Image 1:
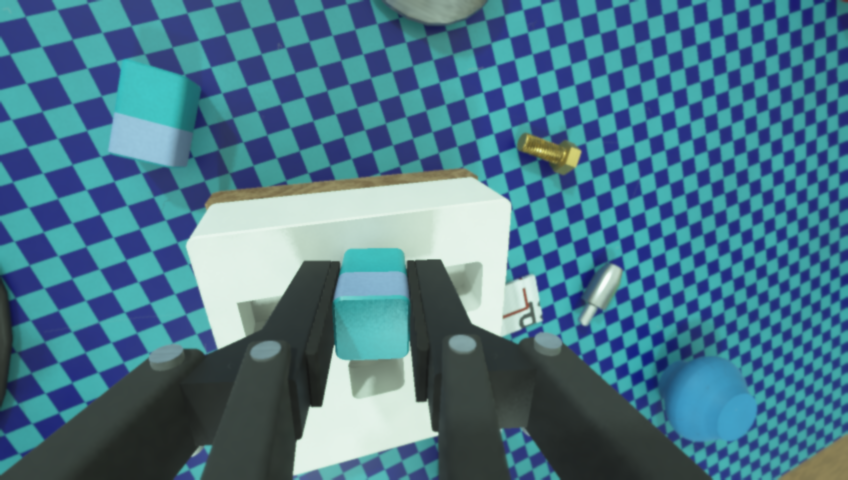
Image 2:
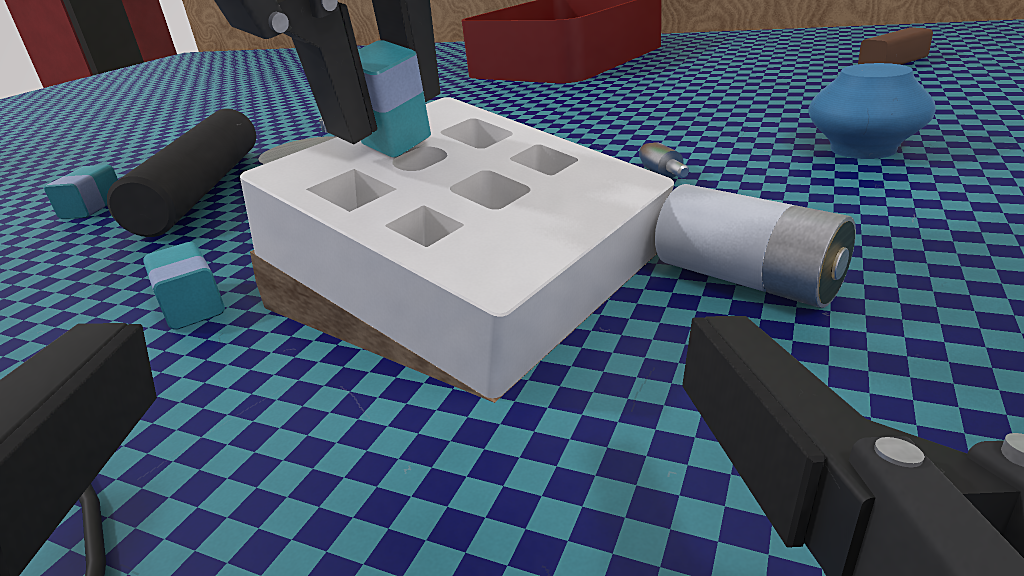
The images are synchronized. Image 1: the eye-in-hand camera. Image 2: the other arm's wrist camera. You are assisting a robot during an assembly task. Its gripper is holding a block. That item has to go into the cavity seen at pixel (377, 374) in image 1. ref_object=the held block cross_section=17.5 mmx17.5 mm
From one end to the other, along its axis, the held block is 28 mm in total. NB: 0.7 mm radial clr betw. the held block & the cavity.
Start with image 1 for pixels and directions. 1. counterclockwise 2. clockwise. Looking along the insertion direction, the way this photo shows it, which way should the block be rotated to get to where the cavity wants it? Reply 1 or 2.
1

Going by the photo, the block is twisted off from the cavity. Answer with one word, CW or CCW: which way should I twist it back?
CCW

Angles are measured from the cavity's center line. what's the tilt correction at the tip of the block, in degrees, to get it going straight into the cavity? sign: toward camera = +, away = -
+4.4°

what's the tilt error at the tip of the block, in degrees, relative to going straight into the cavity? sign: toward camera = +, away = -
-4.4°

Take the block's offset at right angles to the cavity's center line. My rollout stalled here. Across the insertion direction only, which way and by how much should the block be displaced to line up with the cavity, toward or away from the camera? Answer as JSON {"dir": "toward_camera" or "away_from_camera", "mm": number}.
{"dir": "away_from_camera", "mm": 39.4}

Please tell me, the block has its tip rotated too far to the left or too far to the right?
Too far to the right.

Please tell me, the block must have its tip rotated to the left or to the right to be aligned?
To the left.

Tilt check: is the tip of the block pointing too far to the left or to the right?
right
